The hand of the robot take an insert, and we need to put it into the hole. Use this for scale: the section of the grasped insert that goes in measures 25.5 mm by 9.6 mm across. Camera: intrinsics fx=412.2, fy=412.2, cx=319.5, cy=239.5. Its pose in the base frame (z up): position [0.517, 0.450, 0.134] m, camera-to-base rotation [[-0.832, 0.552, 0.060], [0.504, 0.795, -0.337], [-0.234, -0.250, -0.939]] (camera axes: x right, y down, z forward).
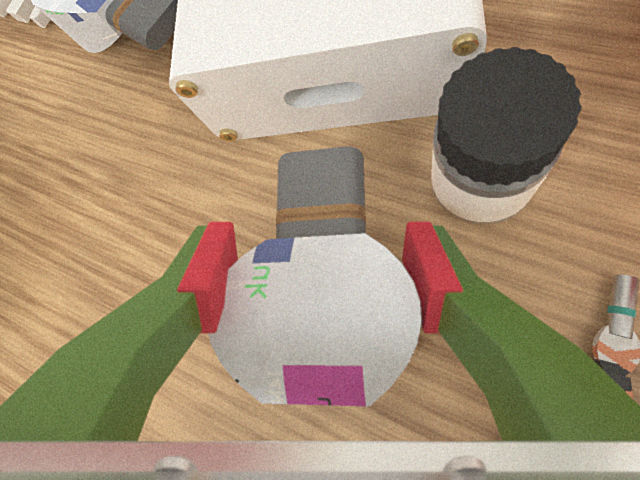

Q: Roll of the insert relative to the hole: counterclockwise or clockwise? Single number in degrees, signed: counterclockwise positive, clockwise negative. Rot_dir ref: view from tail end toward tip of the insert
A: -1

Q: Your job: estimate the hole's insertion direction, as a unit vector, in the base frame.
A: [-0.52, -0.86, 0.00]

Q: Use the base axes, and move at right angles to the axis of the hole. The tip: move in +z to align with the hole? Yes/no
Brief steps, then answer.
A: Move right ≈ 1.0 mm, along [-0.83, 0.50, -0.23]
Move away from the camera ≈ 4.2 mm, along [0.20, -0.12, -0.97]
z: 1.0 × -0.23 + 4.2 × -0.97 = -4.3 mm
Answer: No

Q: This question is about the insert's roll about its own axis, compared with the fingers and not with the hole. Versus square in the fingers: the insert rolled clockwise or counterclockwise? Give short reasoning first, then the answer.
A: Across its tip, its midline runs from (281, 160) to (360, 152)
Square in the fingers, that would run from (279, 156) to (360, 156)
So it's rolled about 13° counterclockwise
Answer: Counterclockwise

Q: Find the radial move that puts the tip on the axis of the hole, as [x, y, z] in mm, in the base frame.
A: [0.0, 0.0, -4.3]

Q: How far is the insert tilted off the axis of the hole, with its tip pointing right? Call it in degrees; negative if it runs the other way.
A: 0

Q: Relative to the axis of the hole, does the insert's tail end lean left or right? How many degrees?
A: 0 degrees

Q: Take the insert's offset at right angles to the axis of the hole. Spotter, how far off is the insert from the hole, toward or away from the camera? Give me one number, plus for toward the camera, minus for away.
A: +4.2 mm

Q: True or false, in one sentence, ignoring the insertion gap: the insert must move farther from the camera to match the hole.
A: True, it must move farther from the camera.
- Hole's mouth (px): (323, 95)
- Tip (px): (320, 156)
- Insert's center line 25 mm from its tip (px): (320, 238)
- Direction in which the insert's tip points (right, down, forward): [0.00, -0.97, 0.26]
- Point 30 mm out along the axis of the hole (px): (323, 183)
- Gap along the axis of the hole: 23.3 mm
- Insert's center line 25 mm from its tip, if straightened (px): (320, 238)
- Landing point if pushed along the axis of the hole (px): (320, 87)
